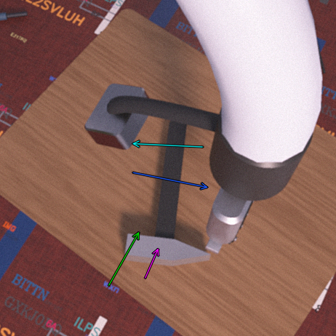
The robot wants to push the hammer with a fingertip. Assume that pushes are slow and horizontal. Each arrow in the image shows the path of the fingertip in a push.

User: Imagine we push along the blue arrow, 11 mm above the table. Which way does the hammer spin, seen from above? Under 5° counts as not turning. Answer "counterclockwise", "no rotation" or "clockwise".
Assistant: clockwise
